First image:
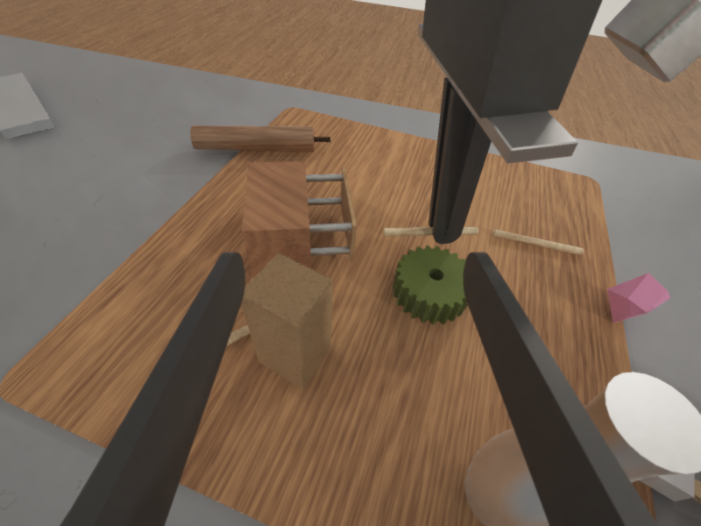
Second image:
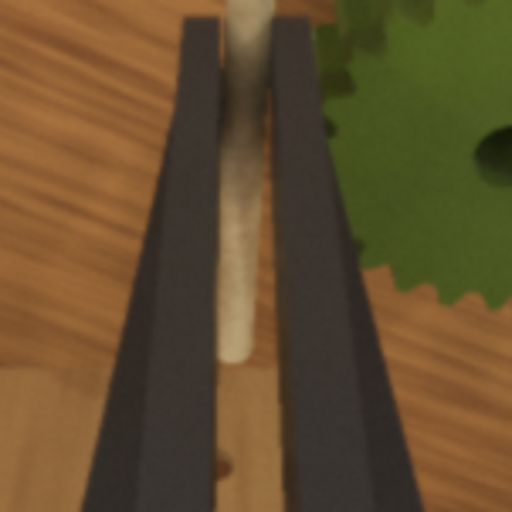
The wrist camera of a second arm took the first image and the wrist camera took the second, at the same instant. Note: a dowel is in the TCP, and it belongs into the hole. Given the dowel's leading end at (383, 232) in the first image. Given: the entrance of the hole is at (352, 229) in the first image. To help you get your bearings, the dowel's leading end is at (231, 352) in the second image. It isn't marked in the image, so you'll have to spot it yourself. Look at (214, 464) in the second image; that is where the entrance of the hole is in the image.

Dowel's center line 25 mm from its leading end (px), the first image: (420, 231)
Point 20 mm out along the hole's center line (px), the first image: (383, 228)
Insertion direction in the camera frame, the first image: [-0.99, 0.06, -0.13]
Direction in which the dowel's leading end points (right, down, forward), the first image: [-0.99, 0.02, -0.10]
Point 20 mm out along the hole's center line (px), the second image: (212, 356)
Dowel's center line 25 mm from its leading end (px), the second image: (239, 193)
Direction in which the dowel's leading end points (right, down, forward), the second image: [-0.04, 0.87, 0.48]
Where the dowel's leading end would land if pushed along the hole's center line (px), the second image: (231, 457)
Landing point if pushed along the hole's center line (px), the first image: (353, 233)
